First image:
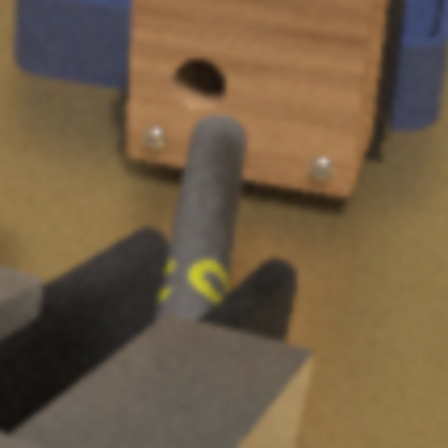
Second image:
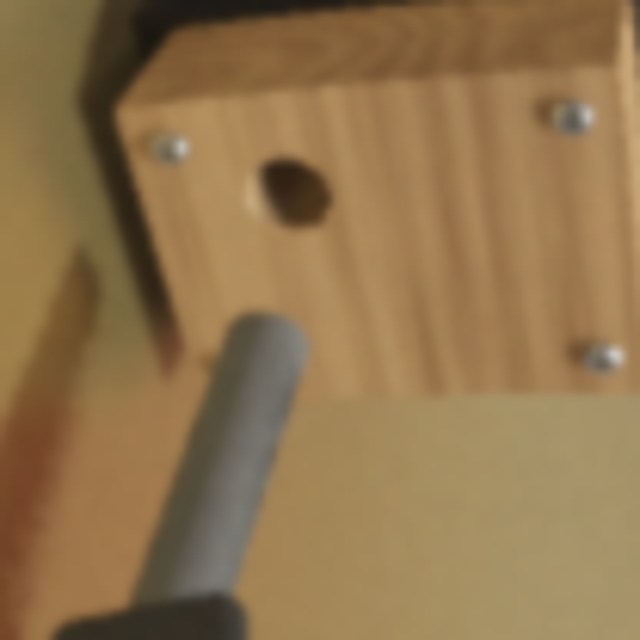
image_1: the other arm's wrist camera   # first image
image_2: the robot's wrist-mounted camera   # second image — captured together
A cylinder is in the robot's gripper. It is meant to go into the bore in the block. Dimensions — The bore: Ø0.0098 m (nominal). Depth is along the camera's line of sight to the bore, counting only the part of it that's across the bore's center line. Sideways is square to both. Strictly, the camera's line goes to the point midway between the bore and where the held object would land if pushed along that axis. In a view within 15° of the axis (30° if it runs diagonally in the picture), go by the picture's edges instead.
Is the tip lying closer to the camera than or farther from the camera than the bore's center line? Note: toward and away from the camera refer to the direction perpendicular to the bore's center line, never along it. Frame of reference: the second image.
Farther
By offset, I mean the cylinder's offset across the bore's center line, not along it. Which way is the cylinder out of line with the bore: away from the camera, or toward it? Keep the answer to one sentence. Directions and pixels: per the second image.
It is out of line away from the camera.
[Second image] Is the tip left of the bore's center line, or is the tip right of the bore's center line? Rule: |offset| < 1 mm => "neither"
Right
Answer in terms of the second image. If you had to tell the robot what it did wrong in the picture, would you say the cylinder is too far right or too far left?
I'd say it's too far right.
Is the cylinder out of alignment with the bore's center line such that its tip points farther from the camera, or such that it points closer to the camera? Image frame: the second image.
Closer
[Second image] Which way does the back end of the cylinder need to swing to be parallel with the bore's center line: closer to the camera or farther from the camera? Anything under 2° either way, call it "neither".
Closer
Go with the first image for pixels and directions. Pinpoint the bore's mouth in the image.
(199,83)
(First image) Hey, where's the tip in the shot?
(219,138)
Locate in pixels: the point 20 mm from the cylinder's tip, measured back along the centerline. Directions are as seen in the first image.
(208,205)
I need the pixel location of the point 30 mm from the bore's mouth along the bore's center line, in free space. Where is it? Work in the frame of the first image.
(147,162)
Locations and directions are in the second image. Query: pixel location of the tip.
(267,341)
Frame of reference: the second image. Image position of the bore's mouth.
(288,195)
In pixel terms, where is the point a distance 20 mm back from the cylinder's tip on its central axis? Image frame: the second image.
(221,477)
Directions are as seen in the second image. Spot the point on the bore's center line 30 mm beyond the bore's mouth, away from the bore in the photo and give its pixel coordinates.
(220,334)
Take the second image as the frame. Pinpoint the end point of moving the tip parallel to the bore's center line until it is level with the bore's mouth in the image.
(304,258)
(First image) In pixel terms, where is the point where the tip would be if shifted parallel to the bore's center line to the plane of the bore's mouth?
(246,91)
